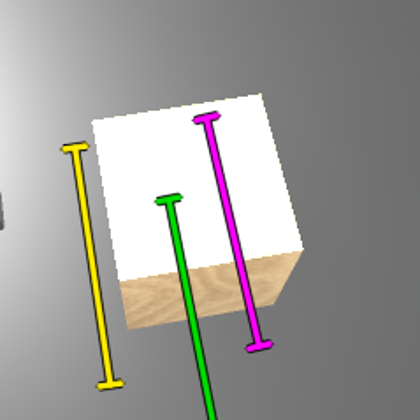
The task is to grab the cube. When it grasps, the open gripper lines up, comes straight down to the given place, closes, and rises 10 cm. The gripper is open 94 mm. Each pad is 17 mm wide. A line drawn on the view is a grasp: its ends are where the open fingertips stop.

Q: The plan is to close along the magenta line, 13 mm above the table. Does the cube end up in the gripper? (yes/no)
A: yes
